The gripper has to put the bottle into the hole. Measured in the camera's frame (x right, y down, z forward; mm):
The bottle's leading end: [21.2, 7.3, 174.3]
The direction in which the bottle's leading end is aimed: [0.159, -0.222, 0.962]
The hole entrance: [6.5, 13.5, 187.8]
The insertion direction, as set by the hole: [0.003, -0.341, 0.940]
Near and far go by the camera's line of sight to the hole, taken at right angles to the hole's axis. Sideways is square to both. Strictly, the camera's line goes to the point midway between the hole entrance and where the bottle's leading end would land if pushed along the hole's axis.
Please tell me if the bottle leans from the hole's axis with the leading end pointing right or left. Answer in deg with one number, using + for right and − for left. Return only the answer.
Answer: 8

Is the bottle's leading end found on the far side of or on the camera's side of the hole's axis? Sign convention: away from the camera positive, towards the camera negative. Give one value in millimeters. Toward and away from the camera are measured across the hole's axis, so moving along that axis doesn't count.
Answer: -7.5

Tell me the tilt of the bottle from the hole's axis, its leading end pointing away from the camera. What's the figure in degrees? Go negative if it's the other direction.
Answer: 8

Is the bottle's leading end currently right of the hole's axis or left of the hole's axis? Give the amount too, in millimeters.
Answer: 16.4 mm right
